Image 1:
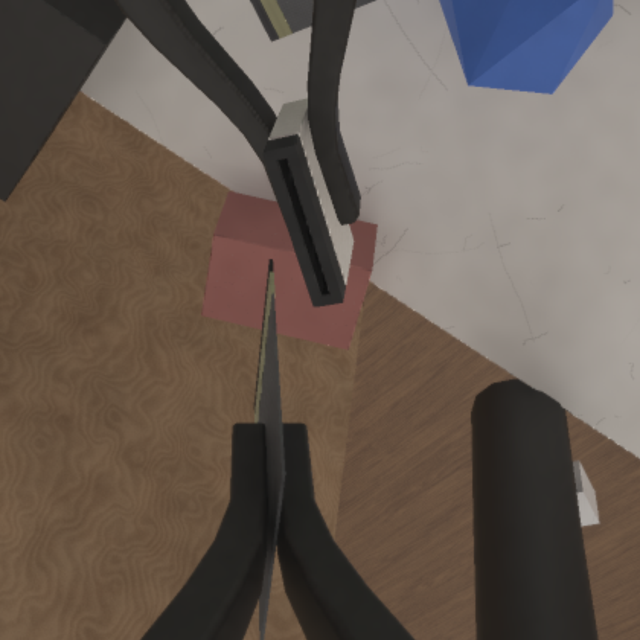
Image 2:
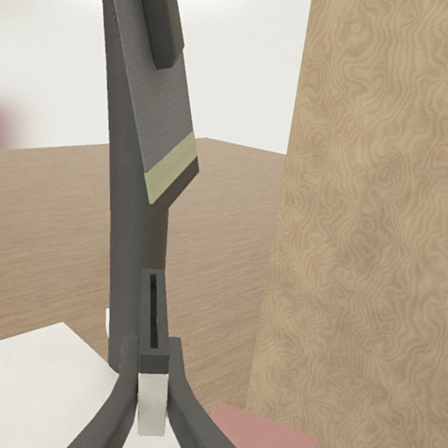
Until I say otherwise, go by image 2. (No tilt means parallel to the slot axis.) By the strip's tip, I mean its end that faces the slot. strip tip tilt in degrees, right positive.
11
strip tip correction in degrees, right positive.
-11
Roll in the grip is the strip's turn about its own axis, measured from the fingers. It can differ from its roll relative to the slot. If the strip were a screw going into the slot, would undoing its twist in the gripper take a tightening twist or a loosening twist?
It would take a loosening twist of 5 degrees.
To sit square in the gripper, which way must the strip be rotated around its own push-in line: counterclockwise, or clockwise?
It must be rotated counterclockwise, by 5 degrees.
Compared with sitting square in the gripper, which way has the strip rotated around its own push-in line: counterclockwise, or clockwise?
It has rotated clockwise, by 5 degrees.
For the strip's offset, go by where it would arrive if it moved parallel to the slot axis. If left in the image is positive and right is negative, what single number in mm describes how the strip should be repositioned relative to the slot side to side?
+4.3 mm
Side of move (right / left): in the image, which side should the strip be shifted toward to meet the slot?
Left
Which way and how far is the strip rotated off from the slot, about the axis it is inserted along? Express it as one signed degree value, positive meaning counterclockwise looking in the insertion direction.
-22°
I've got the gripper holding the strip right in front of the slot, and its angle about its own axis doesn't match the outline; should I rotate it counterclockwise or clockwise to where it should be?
Rotate it 22° counterclockwise.
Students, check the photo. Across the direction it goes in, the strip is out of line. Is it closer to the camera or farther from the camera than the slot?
Farther
